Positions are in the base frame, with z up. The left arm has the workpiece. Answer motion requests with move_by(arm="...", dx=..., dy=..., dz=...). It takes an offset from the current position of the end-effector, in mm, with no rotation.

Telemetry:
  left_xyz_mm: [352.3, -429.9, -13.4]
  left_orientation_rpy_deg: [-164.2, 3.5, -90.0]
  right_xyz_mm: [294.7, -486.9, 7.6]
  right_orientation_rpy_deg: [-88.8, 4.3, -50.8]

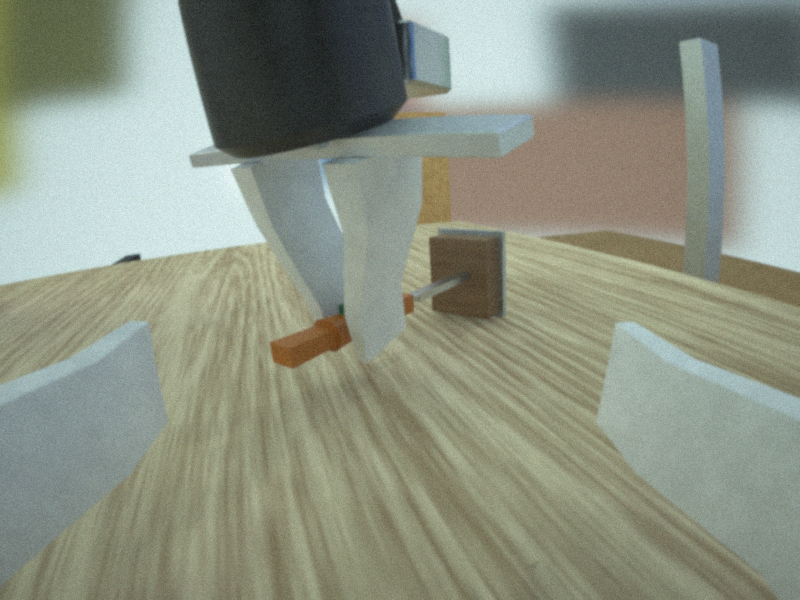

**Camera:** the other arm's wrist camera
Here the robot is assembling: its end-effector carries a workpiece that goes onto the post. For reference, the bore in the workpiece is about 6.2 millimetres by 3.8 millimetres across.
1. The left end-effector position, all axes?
[352.3, -429.9, -13.4]
